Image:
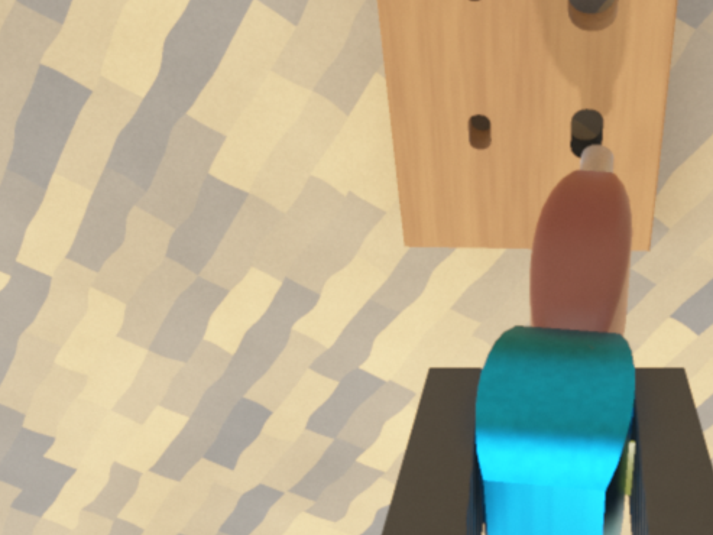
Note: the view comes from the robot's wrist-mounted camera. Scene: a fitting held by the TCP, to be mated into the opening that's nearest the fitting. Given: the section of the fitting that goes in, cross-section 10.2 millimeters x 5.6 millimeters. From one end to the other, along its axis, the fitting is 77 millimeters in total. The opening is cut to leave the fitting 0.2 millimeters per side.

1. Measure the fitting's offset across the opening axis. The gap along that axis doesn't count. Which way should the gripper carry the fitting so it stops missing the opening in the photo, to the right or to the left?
It should carry it to the left.
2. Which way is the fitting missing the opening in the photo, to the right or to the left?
It's missing it to the right.
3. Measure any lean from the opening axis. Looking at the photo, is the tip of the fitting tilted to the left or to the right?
To the right.
